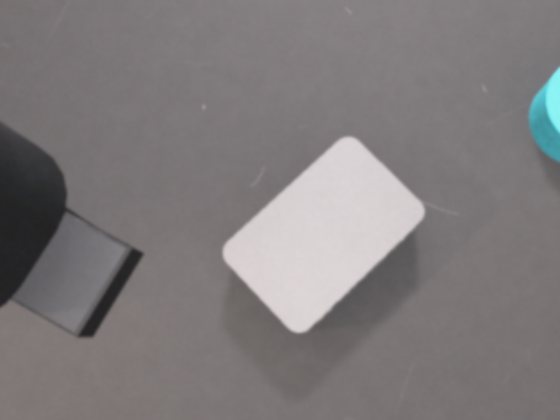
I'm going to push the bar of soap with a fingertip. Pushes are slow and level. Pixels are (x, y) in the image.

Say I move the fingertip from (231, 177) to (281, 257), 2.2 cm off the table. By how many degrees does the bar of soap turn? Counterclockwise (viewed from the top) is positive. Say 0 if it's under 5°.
29
